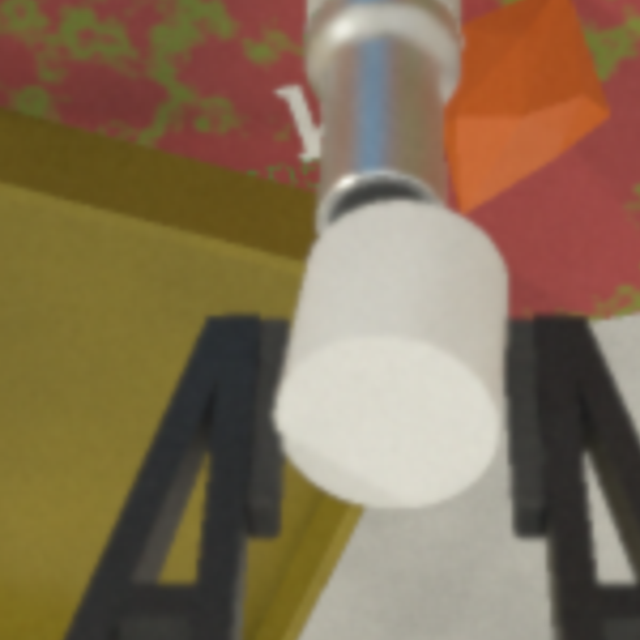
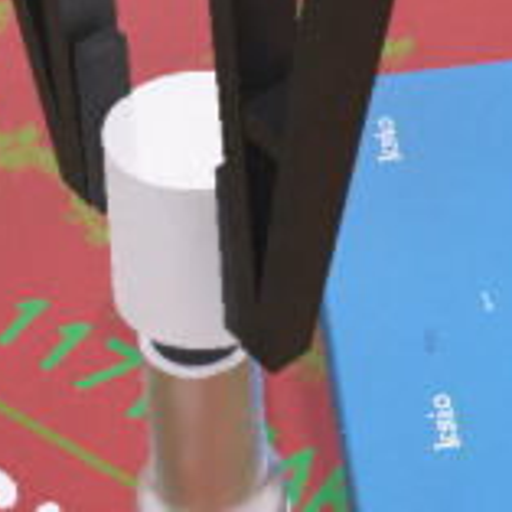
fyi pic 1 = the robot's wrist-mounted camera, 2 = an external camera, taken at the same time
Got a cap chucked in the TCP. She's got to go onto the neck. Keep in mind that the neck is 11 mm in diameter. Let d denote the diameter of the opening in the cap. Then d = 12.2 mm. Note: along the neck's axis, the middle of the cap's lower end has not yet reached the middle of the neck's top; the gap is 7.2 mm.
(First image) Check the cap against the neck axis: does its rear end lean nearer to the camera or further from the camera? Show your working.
If it were straight, the cap would be seen about 42° from end-on
It's seen about 37° from end-on
Its rear end leans 42 - 37 = 5° nearer to the camera, so its leading end points further from the camera
So: Nearer
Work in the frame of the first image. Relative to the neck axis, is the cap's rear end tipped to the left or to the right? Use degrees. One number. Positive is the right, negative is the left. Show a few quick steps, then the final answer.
Leading end at (407, 282)
10 mm back along its center line: (396, 360)
If it were straight, that would be at (408, 370)
The difference has a component of 12.0 px to the left
At about 12.96 px/mm, that's 12.0 / 12.96 = 0.9 mm
Its rear end leans asin(0.9 / 10) = 5° that way, so its leading end points to the right
So: -5
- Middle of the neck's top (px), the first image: (381, 223)
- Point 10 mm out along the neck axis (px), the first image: (381, 304)
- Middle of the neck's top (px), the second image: (198, 327)
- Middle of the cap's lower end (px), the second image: (207, 287)
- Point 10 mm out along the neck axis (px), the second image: (191, 251)
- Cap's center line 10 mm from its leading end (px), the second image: (203, 197)
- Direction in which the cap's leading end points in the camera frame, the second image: [-0.01, 0.88, 0.47]
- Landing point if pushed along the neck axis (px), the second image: (211, 342)
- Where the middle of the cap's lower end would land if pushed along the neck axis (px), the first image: (407, 225)
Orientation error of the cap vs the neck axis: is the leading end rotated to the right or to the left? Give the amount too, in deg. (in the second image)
1° left
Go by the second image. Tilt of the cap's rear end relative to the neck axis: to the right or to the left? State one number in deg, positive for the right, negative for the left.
+1
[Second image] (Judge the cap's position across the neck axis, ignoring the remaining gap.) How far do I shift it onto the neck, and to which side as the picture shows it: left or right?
1.1 mm to the left
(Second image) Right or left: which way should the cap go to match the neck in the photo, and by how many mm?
Left, 1.1 mm
